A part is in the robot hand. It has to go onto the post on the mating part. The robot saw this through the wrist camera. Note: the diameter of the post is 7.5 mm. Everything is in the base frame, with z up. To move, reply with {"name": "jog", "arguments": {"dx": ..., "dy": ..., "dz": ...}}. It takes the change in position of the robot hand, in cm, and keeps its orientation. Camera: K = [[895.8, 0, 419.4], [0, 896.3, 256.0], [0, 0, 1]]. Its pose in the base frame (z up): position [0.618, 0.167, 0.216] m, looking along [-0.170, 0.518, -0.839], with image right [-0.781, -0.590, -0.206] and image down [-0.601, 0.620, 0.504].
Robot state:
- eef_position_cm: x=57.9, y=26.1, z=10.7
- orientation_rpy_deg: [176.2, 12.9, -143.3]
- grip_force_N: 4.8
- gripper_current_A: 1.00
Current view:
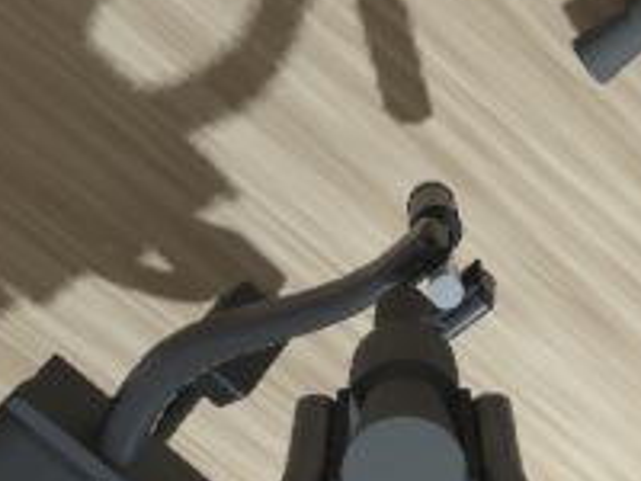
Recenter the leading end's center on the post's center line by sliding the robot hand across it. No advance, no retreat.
{"name": "jog", "arguments": {"dx": -0.4, "dy": -0.9, "dz": -0.3}}
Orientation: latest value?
[176.2, 12.9, -143.3]
